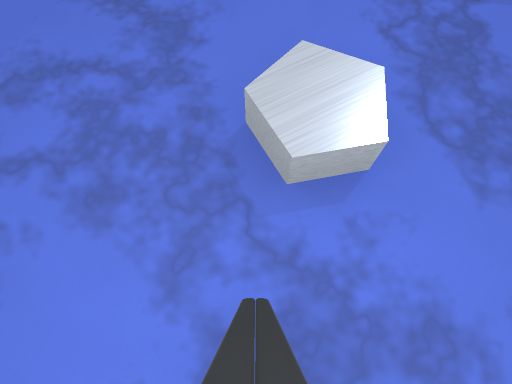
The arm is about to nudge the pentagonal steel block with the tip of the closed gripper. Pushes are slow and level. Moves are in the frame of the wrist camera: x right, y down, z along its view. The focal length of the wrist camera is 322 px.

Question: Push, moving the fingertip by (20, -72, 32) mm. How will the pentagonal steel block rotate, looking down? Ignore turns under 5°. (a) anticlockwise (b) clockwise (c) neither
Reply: b

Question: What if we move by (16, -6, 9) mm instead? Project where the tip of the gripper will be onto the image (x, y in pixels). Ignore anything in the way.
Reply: (297, 278)
